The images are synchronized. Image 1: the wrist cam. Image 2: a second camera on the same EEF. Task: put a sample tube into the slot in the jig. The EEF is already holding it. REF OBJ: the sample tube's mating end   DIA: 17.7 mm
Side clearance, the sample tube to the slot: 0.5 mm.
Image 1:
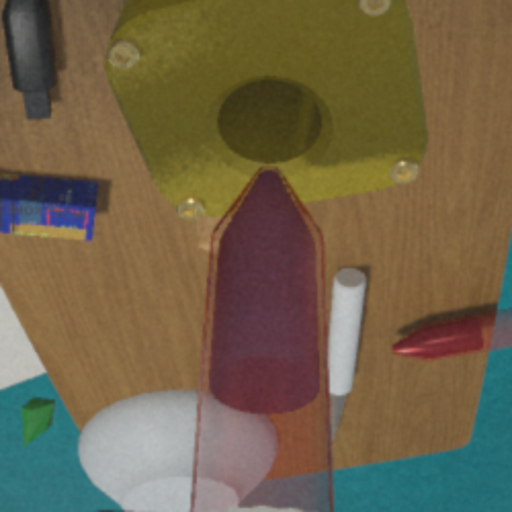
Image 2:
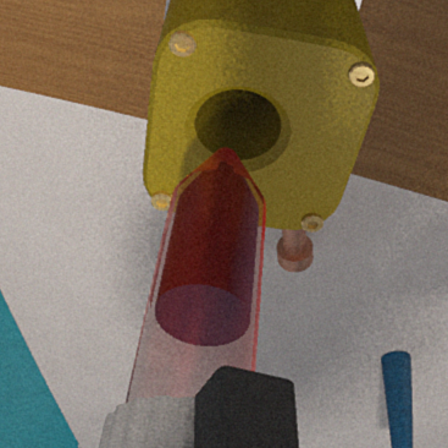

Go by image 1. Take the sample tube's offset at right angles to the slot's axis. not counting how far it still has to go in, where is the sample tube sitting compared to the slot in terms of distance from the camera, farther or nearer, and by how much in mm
farther, 2.3 mm
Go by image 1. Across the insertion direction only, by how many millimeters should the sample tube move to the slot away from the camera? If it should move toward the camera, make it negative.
-2.3 mm
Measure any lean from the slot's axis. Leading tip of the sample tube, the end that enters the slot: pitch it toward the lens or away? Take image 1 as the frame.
Away
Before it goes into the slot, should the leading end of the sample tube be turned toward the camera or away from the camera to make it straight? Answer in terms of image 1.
away
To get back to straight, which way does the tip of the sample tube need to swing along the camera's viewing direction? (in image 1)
Away from the camera
